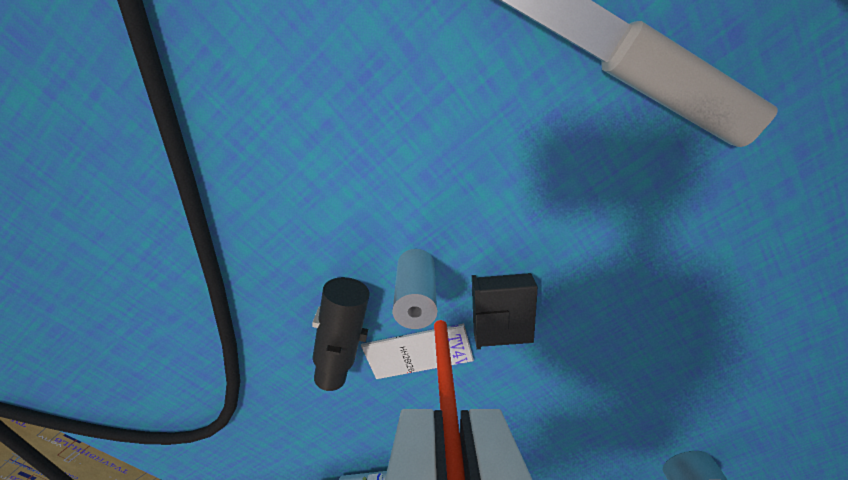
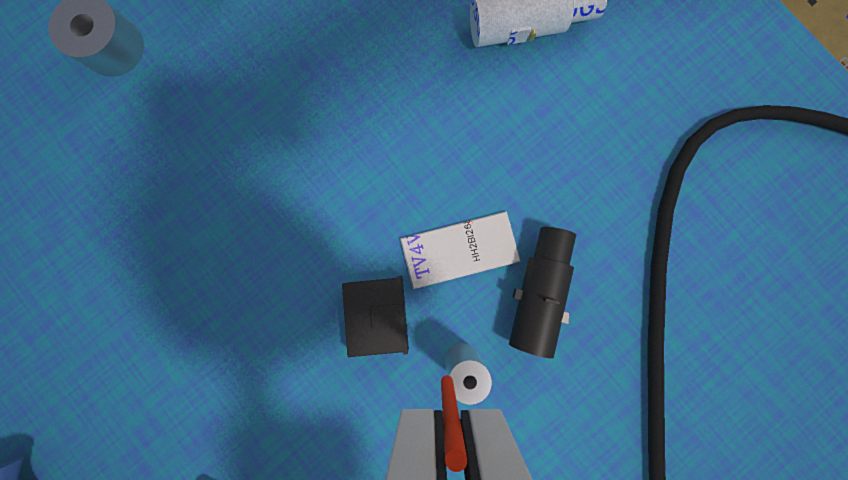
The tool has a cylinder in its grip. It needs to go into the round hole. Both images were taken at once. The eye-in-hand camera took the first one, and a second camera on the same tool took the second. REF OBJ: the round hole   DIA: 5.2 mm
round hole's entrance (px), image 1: (414, 312)
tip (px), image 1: (440, 325)
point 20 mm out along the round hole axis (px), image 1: (413, 353)
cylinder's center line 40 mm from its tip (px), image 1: (451, 435)
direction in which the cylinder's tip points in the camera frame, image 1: [-0.03, -0.50, 0.86]
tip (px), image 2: (446, 381)
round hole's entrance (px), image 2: (470, 382)
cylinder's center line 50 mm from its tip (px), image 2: (454, 445)
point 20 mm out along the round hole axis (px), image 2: (477, 402)
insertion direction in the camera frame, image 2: [0.01, 0.07, 1.00]
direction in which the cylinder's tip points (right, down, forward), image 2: [0.03, 0.10, 0.99]
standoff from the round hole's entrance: 4.9 mm
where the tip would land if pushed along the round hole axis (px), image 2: (446, 377)
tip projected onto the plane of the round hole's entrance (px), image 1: (439, 315)

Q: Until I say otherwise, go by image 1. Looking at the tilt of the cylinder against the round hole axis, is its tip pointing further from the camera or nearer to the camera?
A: nearer

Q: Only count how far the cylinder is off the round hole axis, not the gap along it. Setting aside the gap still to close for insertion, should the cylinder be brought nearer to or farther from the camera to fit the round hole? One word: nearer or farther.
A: nearer

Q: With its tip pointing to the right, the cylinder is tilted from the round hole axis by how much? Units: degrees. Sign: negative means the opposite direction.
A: -1

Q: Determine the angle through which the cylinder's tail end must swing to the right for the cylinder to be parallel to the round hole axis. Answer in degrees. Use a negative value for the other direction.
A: -1

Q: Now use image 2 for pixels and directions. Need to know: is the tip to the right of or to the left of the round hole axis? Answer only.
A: left

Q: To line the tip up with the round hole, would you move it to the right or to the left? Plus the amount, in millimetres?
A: right, 8.2 mm

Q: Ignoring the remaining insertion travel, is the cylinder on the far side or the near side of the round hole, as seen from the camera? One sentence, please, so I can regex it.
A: It is on the near side.

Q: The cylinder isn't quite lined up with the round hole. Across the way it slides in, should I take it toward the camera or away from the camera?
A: away
